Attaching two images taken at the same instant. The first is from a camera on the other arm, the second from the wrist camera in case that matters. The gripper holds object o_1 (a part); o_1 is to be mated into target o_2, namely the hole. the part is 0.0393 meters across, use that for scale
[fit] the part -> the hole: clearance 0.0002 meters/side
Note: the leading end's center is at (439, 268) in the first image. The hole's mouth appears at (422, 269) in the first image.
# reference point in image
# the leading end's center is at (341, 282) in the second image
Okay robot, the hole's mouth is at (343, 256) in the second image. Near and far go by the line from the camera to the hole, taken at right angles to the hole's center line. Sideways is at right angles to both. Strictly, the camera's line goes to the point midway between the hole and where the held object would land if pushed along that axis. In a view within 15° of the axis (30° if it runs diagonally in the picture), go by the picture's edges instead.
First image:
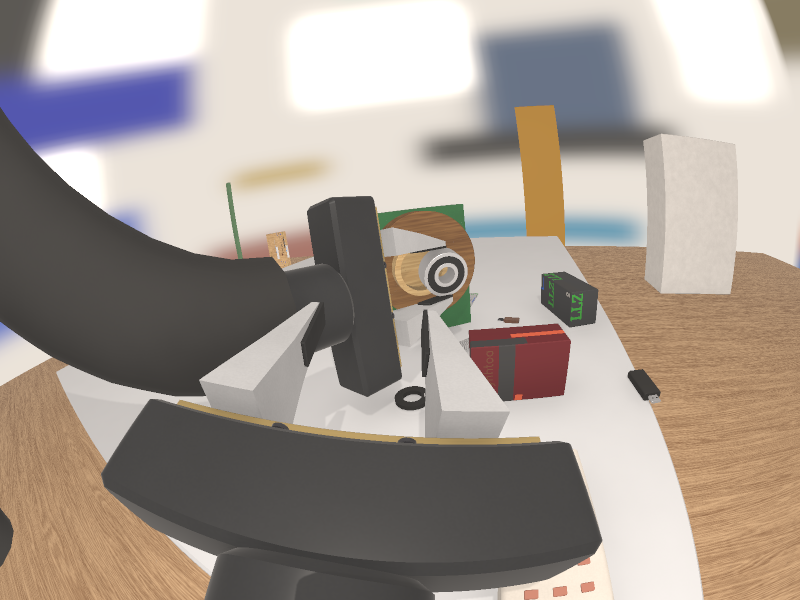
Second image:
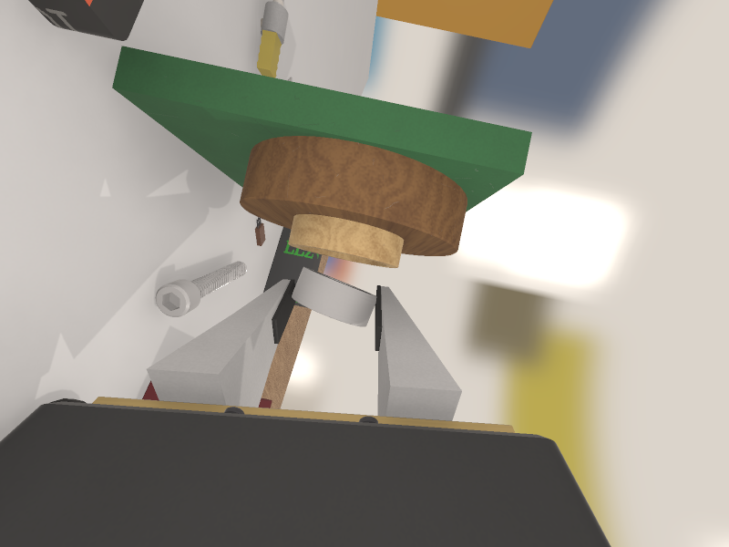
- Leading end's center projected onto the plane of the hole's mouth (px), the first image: (435, 266)

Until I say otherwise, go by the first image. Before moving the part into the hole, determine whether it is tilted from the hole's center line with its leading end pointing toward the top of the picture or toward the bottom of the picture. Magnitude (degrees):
9° up

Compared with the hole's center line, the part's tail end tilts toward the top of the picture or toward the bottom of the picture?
Down
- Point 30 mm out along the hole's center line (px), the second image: (329, 322)

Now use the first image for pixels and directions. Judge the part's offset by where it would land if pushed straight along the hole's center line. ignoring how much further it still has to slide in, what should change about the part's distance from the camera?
make it closer
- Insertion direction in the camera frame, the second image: [0.21, -0.98, 0.02]
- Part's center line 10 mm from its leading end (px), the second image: (333, 300)
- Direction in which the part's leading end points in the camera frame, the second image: [0.38, -0.93, 0.03]
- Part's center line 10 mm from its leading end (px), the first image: (444, 272)
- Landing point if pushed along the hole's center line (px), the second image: (346, 258)
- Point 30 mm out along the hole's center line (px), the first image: (433, 275)

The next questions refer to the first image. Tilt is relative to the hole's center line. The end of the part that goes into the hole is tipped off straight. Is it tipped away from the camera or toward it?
toward

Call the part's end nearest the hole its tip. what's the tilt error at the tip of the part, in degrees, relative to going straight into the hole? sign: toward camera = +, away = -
+6°

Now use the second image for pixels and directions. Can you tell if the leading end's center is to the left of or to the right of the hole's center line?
Right

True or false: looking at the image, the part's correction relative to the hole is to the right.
False
